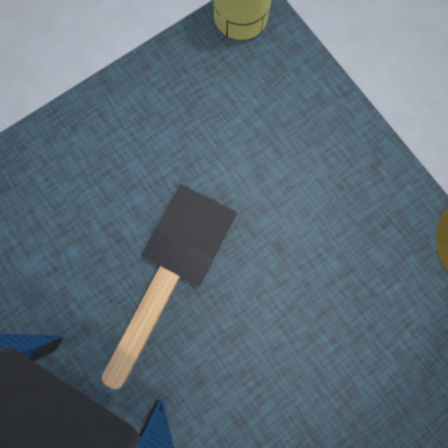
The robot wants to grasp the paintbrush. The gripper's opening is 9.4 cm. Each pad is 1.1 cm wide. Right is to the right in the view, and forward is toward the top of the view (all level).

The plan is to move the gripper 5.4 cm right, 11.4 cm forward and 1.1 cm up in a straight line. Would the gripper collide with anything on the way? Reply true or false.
false
